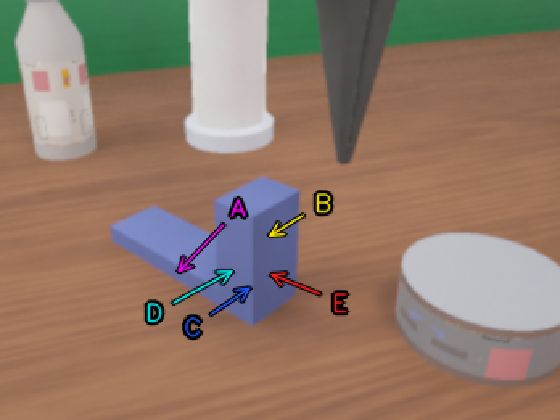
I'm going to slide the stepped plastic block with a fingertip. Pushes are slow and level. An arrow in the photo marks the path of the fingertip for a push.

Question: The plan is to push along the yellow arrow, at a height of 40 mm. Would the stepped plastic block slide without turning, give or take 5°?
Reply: No.
